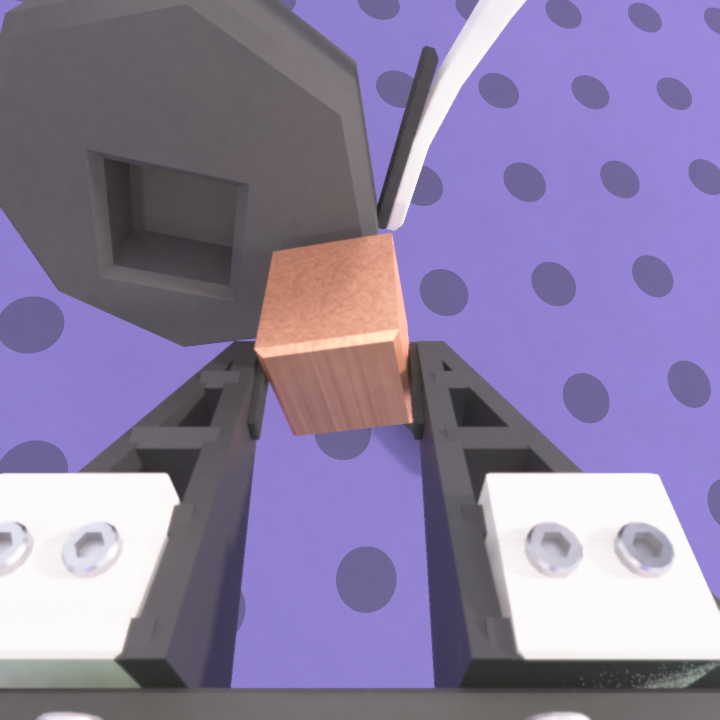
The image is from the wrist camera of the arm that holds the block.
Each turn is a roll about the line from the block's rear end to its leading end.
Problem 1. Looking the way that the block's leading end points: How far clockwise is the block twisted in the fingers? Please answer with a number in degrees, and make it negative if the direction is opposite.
-11

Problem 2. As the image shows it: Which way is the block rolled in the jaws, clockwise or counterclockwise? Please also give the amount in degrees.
counterclockwise, 11°

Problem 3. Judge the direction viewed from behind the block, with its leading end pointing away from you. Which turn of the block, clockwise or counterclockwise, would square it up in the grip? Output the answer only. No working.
clockwise

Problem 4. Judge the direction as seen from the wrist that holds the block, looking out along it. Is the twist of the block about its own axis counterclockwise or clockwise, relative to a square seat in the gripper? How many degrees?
counterclockwise, 11°
